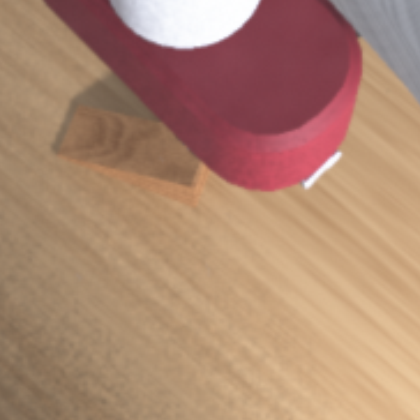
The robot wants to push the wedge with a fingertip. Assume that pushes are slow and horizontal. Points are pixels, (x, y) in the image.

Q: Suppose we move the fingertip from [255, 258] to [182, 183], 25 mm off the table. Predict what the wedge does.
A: It slides along with almost no turn.
